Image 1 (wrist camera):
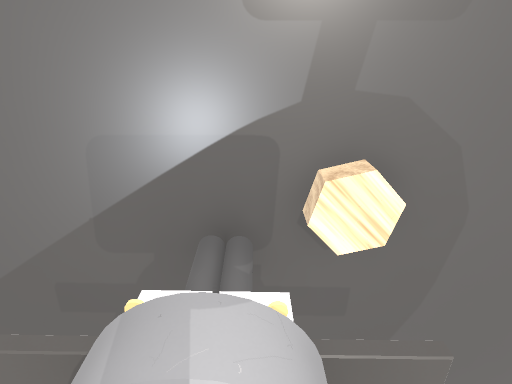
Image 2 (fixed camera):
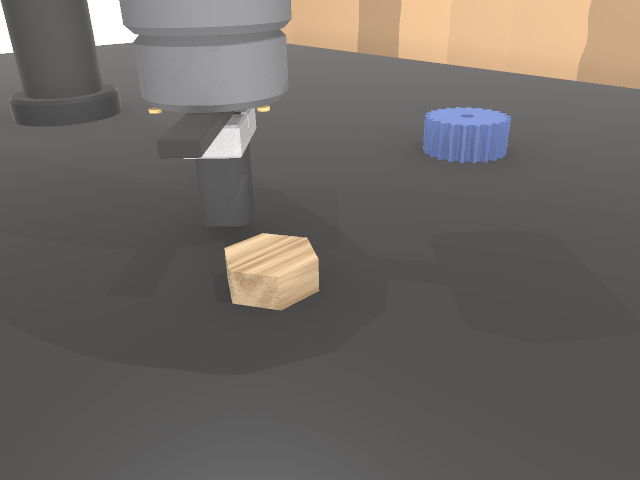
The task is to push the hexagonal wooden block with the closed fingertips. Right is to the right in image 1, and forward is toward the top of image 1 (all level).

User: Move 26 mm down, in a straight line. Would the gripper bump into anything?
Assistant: Yes

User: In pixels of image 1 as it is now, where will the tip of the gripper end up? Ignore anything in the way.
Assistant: (230, 227)
